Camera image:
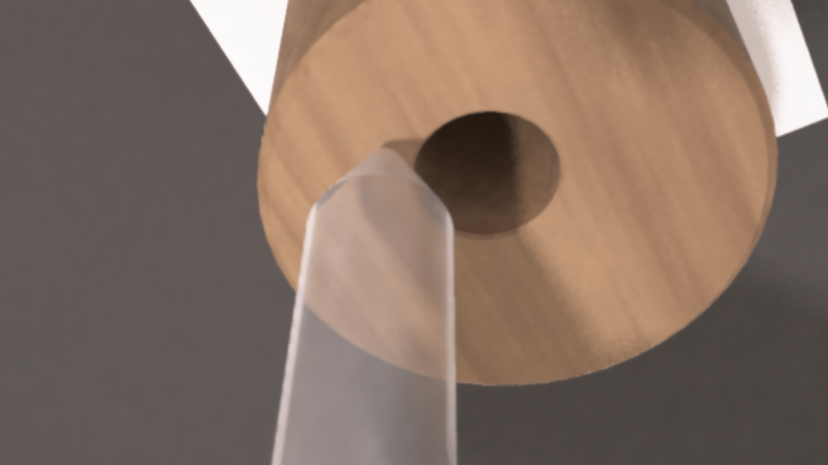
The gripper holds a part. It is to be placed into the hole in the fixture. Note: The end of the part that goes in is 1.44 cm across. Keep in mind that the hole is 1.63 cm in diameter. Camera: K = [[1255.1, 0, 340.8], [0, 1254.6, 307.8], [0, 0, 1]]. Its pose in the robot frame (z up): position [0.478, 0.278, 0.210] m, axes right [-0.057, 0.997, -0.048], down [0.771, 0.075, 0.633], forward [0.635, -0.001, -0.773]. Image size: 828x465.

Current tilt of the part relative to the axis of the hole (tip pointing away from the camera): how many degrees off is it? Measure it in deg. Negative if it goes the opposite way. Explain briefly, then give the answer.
If it were straight, the part would be seen about 33° from end-on
It's seen about 33° from end-on
Its tail end leans 33 - 33 = 0°
=> 0
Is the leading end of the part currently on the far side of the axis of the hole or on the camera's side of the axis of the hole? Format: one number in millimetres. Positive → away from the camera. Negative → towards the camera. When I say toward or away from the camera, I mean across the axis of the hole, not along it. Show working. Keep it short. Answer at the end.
Tip at [384, 162], hole at [486, 177]
Gap along the axis ≈ 4.6 mm
Pushed straight in, it lands at [385, 139]
Its miss has a component of 40.7 px towards the camera
Scale that way ≈ 7.74 px/mm
Offset = 40.7 / 7.74 = 5.3 mm
=> -5.3
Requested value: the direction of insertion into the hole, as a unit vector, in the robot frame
[0.00, 0.00, -1.00]
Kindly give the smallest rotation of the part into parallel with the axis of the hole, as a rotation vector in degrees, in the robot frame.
[-1, 0, 0]
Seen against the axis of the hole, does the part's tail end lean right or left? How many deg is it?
Left, 1°
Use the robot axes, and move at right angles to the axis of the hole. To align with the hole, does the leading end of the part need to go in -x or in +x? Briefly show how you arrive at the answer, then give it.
Move right ≈ 11.0 mm, along [-0.12, 0.99, 0.00]
Move away from the camera ≈ 5.3 mm, along [0.99, 0.12, 0.00]
x: 11.0 × -0.12 + 5.3 × 0.99 = 3.9 mm
=> +x
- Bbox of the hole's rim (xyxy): [413, 113, 561, 236]
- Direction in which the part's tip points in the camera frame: [0.06, -0.64, 0.77]
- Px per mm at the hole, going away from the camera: 7.6
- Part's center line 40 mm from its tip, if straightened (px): [374, 429]
